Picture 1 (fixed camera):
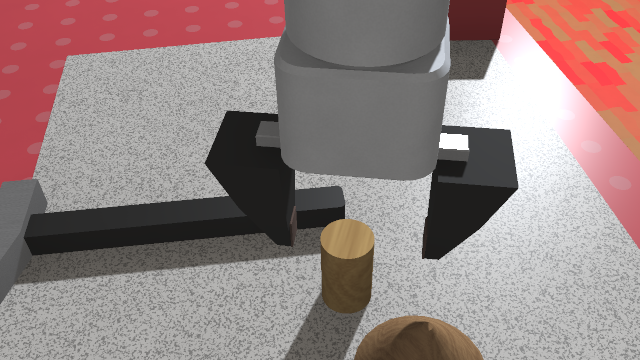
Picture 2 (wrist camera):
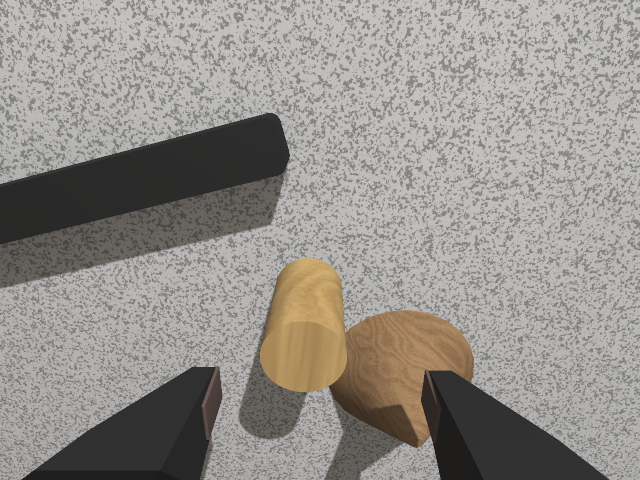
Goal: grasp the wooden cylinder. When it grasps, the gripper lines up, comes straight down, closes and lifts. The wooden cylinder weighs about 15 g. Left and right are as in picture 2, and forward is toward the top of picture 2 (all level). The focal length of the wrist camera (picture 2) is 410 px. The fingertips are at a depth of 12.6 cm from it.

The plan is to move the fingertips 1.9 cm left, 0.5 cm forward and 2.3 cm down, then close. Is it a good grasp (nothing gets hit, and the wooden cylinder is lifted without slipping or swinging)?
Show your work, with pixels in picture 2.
Open fingertips: (180, 325) and (354, 328)
Their height above the table: 2.5 cm
Way in: clear.
The fingers overlap it by 1.9 cm from their tips.
Width at the pads: 2.6 cm
Once gripped, the pads press on it head-on.
Weight: about 15 g
Center of mass: (306, 318), 0.2 cm horizontally from the middle of where it's gripped
The pads can hold that.
Answer: Yes.

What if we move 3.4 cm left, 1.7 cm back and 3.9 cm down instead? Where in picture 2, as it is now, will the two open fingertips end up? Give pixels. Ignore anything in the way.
(165, 347) and (316, 350)

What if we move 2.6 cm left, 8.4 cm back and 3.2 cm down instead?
(199, 475) and (333, 477)

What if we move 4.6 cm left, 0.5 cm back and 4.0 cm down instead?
(130, 321) and (284, 323)

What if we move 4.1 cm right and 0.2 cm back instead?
(355, 387) and (557, 390)

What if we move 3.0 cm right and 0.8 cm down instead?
(319, 364) and (510, 367)

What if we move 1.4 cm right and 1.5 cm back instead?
(269, 419) and (462, 422)
